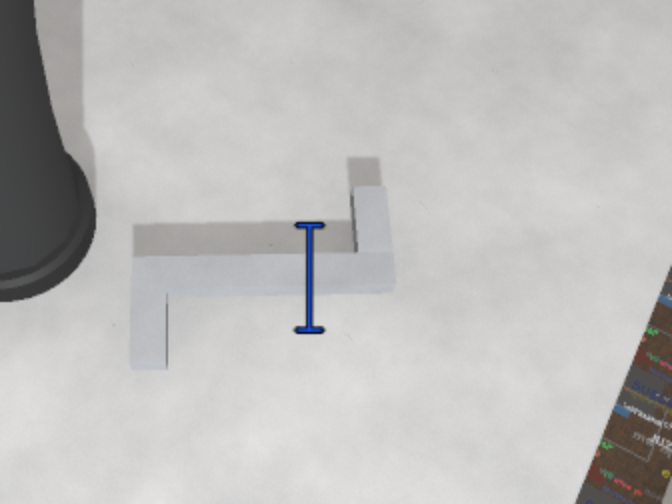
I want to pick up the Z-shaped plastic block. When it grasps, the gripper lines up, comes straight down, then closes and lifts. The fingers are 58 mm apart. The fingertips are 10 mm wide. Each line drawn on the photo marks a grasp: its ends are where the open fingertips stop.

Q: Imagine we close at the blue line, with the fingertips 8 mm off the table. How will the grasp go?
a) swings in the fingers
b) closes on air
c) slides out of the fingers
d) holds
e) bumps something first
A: d
